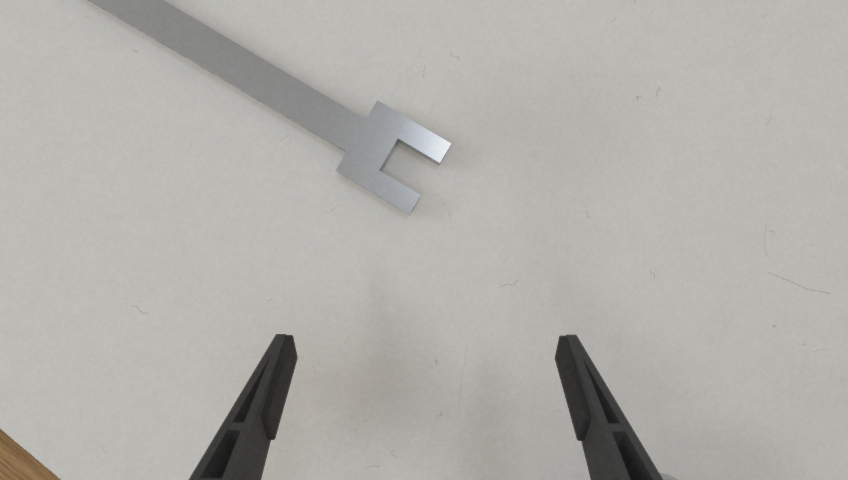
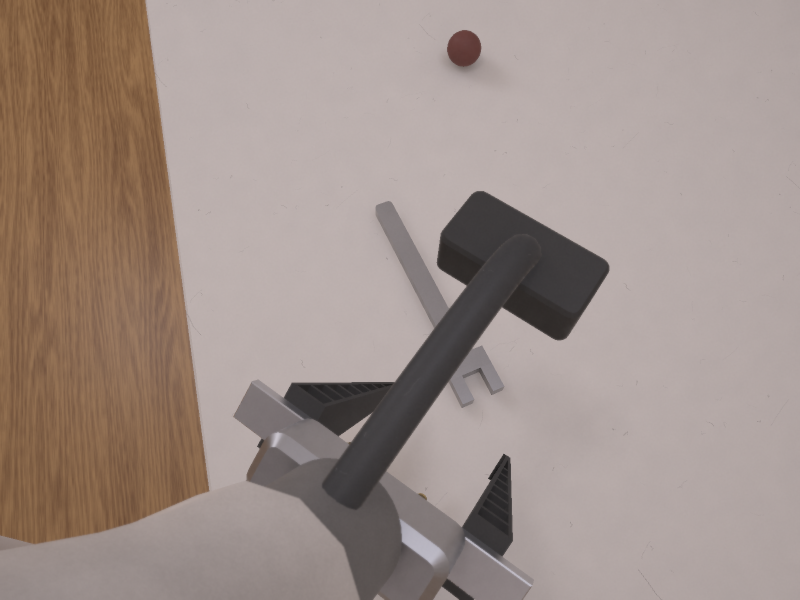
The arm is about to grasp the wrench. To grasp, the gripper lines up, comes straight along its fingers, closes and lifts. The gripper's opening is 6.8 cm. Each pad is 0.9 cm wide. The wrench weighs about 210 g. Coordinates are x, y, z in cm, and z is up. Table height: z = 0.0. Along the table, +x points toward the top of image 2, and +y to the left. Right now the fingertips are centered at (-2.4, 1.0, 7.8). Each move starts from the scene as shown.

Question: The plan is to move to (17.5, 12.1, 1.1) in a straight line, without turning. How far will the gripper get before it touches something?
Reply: All the way

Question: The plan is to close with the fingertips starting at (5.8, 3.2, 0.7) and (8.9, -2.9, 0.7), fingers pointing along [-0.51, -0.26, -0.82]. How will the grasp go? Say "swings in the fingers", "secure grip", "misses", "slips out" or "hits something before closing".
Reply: secure grip

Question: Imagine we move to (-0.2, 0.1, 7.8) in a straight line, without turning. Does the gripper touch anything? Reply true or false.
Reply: false

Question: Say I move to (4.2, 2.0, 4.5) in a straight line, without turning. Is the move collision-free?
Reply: Yes
